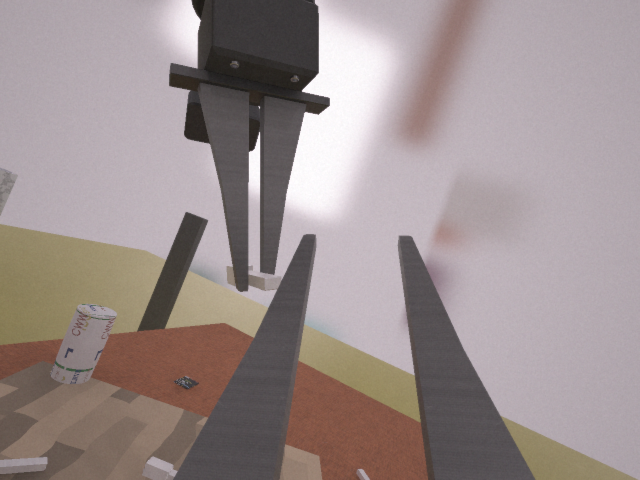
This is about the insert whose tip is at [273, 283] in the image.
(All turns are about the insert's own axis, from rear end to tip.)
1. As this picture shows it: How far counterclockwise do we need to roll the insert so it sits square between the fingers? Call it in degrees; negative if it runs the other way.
-3.4

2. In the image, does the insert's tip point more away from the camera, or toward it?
toward
